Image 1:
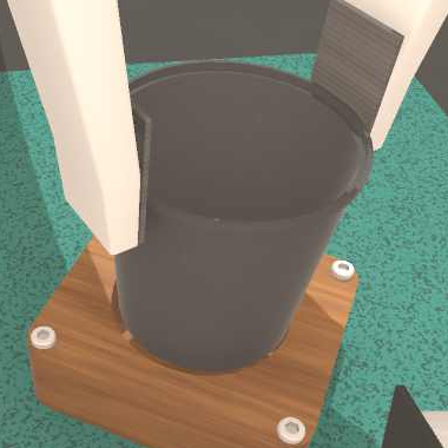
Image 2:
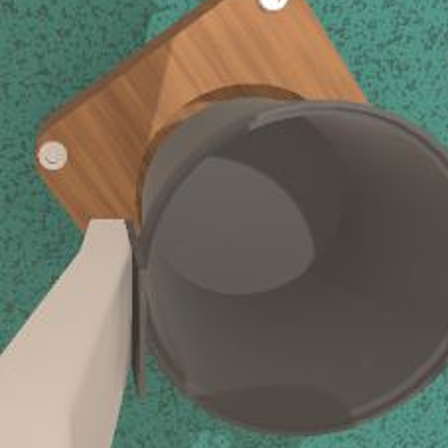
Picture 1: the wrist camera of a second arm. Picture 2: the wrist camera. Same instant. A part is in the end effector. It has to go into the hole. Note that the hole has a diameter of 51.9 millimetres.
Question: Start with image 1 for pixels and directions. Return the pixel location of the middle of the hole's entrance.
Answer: [201, 301]

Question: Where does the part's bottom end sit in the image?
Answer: [204, 301]

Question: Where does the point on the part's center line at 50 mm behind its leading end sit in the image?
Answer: [228, 158]

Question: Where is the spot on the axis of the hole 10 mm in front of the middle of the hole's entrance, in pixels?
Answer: [204, 277]

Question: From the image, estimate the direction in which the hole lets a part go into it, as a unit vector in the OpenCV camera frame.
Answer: [-0.03, 0.65, 0.76]

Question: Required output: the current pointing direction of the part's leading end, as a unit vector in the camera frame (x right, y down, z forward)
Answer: [-0.03, 0.65, 0.76]

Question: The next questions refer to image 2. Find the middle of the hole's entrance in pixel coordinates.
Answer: [243, 193]

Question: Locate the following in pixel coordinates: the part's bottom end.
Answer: [244, 200]

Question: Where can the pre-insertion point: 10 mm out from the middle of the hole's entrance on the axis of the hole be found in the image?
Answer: [252, 203]

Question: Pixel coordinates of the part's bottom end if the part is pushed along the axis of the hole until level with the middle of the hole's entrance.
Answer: [243, 199]

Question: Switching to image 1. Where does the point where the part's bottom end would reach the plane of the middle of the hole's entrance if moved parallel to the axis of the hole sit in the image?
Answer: [203, 305]

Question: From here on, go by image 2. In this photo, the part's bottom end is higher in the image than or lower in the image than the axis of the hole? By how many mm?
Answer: Lower, 1.4 mm

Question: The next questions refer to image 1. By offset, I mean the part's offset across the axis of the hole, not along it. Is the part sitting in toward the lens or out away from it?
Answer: in

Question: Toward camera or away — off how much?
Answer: 1.1 mm toward the camera.
